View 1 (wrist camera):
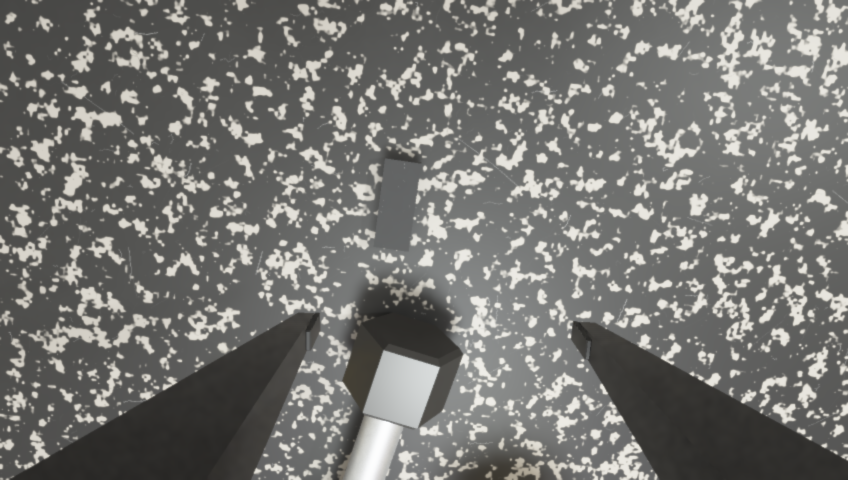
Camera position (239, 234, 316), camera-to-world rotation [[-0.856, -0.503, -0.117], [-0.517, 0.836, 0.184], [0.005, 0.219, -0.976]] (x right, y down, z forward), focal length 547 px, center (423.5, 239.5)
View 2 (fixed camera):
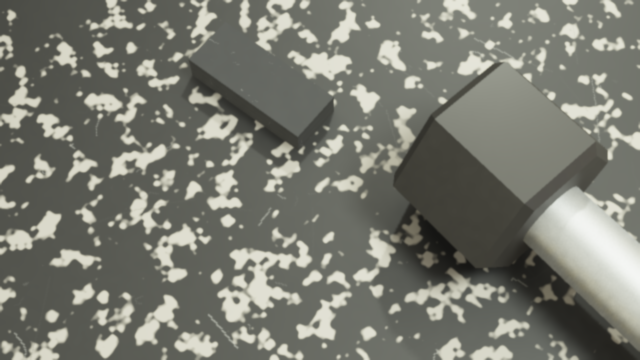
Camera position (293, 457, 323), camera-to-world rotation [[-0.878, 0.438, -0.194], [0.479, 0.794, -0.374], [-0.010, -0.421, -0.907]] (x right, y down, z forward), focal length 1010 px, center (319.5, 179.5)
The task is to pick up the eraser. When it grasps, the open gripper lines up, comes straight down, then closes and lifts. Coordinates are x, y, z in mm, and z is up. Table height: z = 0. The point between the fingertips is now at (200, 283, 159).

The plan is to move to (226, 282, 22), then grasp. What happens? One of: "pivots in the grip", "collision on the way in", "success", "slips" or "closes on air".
closes on air

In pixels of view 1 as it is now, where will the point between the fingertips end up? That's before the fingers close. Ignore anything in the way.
(396, 208)

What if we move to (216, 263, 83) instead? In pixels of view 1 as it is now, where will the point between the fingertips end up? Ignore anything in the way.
(431, 205)

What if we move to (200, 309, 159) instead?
(402, 392)

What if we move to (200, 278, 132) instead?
(451, 286)

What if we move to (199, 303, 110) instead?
(416, 321)
